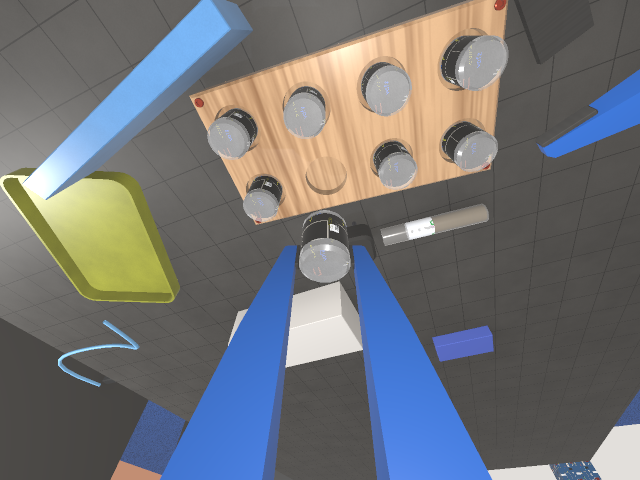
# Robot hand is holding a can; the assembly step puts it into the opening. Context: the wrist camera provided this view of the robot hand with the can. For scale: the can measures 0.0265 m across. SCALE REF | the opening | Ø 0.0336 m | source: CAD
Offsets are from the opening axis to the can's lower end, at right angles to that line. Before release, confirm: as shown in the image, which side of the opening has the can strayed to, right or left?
Left

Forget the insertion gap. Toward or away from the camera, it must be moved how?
Toward the camera

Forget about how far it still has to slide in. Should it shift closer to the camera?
Yes
